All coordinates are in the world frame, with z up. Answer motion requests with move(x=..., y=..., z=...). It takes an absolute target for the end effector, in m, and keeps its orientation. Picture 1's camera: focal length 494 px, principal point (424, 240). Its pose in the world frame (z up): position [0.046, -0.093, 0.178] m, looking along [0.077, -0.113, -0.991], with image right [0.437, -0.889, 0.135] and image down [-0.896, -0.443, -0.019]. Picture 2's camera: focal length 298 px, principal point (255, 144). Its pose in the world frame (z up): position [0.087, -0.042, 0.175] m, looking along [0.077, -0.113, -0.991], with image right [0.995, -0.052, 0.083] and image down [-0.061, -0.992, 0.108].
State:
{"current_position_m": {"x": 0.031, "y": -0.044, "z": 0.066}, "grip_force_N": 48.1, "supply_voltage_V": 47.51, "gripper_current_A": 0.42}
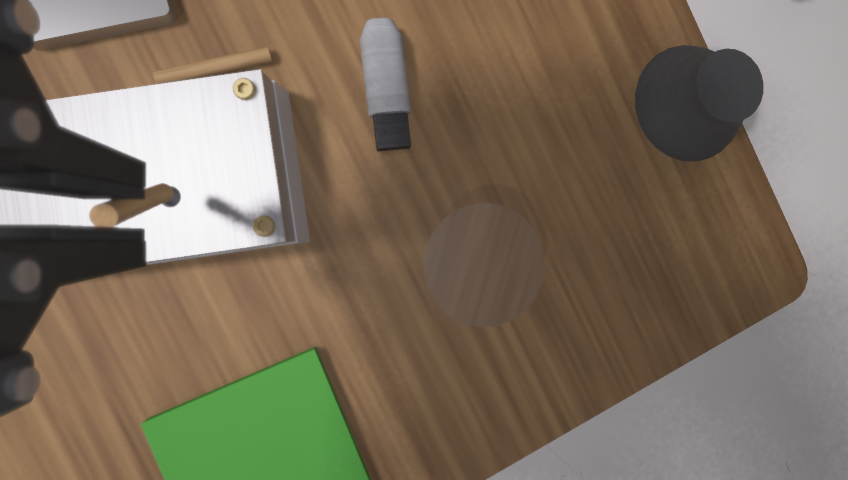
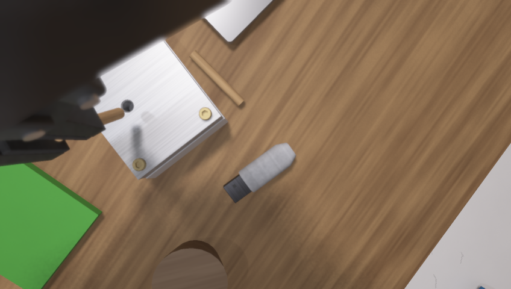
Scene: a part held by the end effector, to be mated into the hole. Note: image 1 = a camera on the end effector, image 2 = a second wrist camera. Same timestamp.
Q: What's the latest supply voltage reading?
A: 47.51 V
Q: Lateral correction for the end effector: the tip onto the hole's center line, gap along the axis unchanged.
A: move(x=0.029, y=-0.039, z=0.065)
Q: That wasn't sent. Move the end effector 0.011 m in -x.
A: move(x=0.020, y=-0.044, z=0.066)
